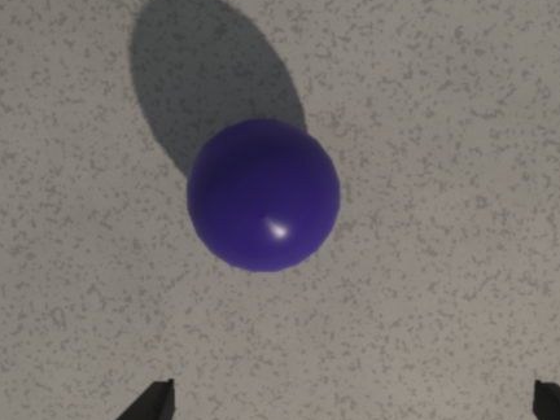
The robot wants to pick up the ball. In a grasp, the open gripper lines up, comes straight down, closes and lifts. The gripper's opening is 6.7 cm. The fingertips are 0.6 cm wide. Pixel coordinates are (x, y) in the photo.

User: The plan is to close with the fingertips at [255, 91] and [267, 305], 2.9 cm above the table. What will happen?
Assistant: It's held firmly, and lifts cleanly.
